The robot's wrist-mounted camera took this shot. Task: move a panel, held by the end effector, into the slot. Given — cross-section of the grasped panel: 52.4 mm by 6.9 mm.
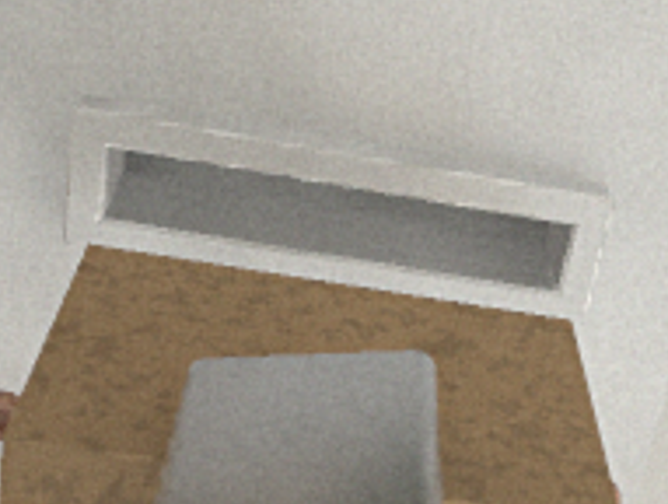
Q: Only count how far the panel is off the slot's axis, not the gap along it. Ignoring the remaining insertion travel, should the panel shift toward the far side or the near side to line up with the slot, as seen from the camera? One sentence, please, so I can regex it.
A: It should shift toward the near side.

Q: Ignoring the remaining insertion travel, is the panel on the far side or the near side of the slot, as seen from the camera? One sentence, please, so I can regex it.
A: It is on the far side.

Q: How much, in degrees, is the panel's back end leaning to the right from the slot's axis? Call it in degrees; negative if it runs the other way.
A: +0.1
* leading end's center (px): [331, 310]
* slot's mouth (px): [340, 223]
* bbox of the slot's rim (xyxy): [101, 148, 573, 293]
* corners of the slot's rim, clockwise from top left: [107, 148], [573, 226], [557, 293], [101, 219]
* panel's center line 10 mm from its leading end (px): [328, 352]
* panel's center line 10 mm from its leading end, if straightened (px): [327, 352]
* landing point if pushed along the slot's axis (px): [335, 252]
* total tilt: 0.1 degrees
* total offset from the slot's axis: 3.7 mm
